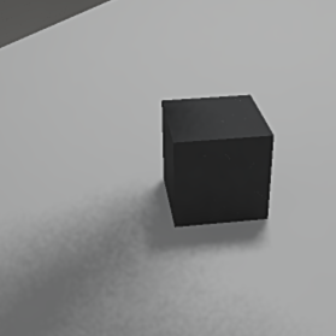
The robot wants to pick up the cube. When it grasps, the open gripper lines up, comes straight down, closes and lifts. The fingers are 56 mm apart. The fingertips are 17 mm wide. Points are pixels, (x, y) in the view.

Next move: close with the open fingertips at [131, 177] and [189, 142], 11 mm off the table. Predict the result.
A finger catches its edge, and pushes it aside.
